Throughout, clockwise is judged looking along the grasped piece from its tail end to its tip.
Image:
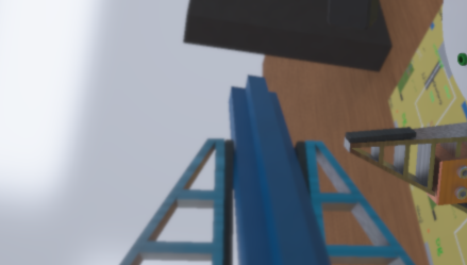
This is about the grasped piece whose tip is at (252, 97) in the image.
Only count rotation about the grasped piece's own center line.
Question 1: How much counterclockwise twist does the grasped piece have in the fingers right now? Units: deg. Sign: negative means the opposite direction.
-7

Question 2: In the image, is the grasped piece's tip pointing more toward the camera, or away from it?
away
